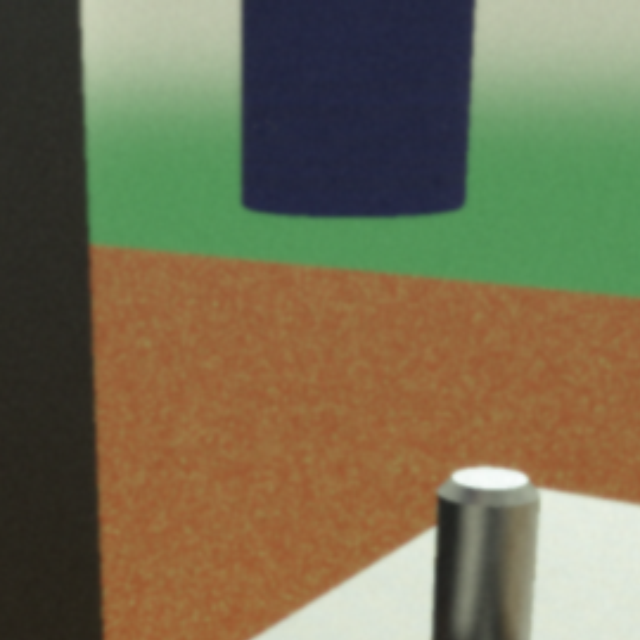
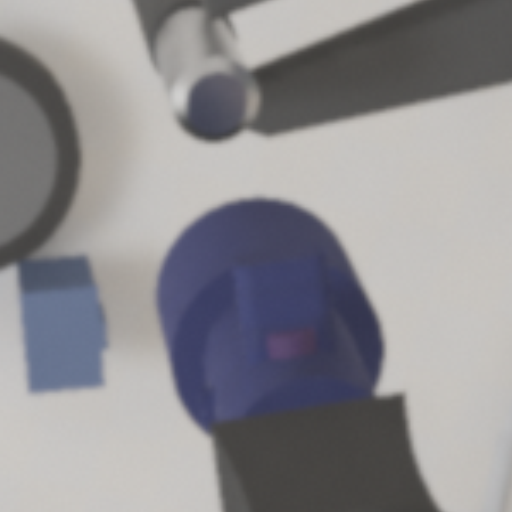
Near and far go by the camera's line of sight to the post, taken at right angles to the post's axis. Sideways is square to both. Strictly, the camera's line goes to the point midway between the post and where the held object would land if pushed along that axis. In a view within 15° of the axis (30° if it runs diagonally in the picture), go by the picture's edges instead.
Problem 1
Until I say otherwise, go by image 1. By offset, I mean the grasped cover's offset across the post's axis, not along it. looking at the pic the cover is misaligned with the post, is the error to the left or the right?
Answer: to the left
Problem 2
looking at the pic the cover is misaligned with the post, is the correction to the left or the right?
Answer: to the right
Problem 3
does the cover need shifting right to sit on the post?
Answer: yes
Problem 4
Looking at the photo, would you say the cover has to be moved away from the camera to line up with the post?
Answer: No
